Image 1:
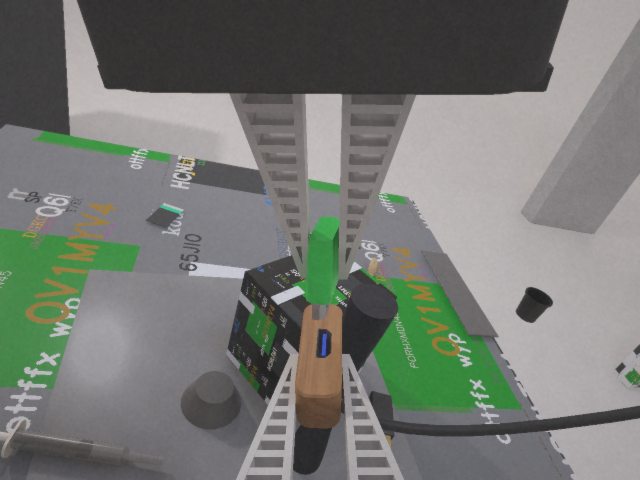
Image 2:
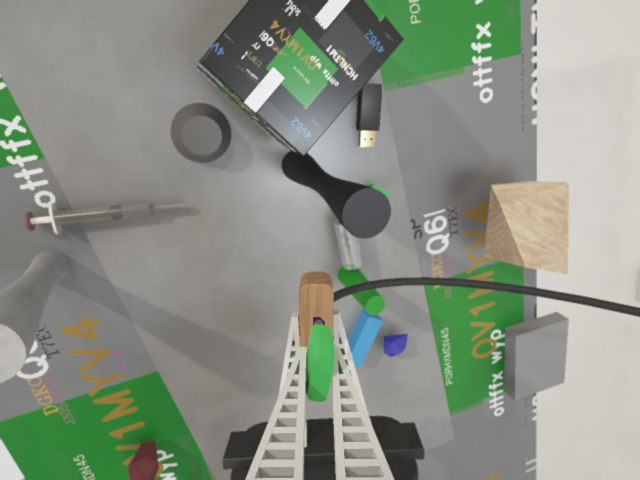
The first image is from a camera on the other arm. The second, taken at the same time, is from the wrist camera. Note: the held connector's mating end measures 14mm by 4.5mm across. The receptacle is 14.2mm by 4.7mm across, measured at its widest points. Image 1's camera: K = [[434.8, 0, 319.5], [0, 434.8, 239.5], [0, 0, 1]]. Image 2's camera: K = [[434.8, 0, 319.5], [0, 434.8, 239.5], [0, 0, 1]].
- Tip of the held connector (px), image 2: [317, 335]
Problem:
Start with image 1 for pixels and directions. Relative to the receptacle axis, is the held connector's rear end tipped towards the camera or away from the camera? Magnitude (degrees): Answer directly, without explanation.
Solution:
Away, 1°
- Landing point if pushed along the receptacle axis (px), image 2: [317, 322]
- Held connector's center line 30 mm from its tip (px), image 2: [320, 375]
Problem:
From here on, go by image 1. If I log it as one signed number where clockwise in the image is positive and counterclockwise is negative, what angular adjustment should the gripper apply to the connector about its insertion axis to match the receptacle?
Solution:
-11°
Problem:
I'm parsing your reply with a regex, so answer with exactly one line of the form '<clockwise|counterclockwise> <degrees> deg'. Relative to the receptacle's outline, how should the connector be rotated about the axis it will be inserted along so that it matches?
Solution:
counterclockwise 11 deg
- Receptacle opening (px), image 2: [319, 331]
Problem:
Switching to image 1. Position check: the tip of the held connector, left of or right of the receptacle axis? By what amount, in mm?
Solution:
Left, 0.6 mm
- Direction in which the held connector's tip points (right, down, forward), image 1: [-0.03, 0.87, 0.49]
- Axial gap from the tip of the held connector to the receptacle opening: 12.2 mm
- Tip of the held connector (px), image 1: [322, 308]
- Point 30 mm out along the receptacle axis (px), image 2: [319, 369]
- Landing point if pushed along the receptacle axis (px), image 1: [322, 333]
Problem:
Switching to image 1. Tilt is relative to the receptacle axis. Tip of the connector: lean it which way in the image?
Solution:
Right
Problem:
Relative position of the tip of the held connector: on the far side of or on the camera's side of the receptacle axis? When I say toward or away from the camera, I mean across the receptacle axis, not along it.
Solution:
Far side
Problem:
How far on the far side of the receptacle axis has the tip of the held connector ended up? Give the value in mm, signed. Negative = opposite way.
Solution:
4.7
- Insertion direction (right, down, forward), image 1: [0.00, 0.86, 0.51]
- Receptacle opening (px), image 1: [324, 342]
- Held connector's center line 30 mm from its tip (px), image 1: [325, 236]
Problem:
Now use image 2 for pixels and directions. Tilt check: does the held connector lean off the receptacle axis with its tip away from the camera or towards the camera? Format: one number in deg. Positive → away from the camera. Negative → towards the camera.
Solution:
1
